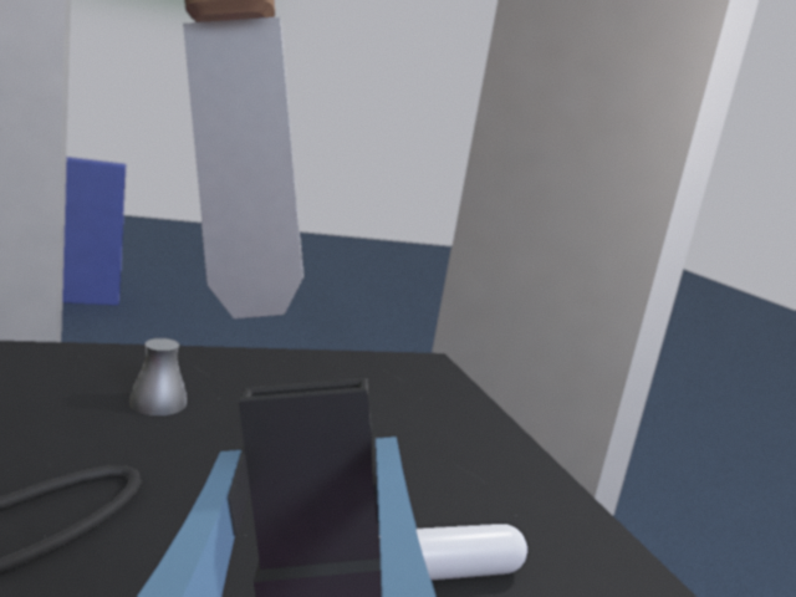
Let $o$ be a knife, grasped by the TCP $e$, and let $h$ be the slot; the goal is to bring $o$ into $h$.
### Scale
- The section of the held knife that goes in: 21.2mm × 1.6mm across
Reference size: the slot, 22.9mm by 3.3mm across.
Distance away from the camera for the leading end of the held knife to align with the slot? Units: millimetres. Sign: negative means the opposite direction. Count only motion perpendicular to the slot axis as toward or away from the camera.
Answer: -13.8
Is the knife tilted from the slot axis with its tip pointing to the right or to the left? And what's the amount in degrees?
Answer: Left, 1°
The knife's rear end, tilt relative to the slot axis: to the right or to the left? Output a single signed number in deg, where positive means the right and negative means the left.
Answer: +1
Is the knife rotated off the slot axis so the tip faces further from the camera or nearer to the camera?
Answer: Nearer
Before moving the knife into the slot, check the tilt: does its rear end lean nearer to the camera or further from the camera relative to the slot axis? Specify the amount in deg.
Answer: Further, 10°
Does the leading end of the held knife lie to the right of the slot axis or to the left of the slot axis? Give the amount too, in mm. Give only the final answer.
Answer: Left, 8.0 mm
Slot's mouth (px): [304, 388]
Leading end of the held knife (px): [259, 316]
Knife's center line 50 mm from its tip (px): [238, 92]
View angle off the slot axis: 70°
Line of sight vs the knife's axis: 86°
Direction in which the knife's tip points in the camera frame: [0.08, 1.00, 0.06]
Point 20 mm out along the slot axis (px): [294, 297]
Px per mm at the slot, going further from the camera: 1.7
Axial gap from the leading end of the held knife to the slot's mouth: 13.4 mm
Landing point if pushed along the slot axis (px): [265, 372]
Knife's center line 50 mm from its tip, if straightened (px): [231, 85]
